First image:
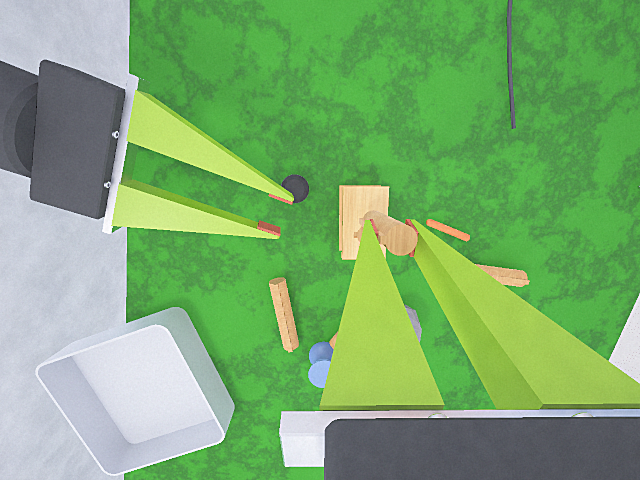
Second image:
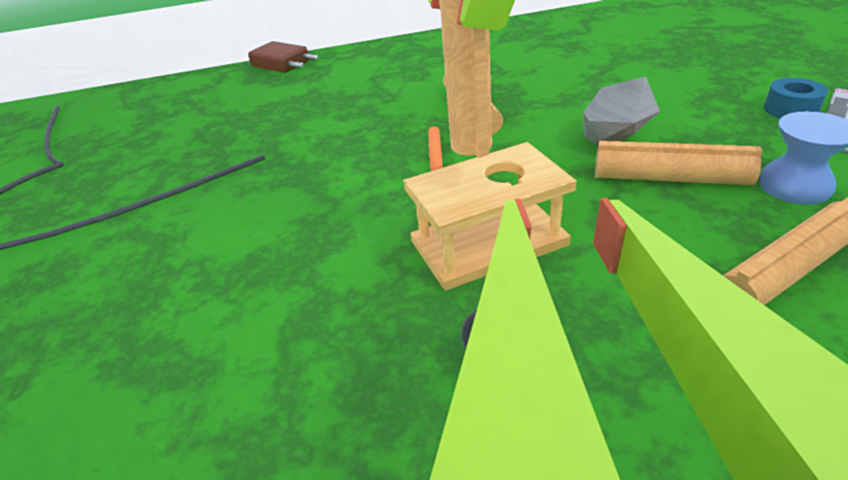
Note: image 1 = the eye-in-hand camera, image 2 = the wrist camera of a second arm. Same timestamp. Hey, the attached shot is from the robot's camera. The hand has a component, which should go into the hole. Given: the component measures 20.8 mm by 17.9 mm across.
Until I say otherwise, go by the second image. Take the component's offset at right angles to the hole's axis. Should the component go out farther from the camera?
Yes
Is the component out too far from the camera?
No
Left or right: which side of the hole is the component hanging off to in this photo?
left
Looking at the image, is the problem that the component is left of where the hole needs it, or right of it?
It's left of it.
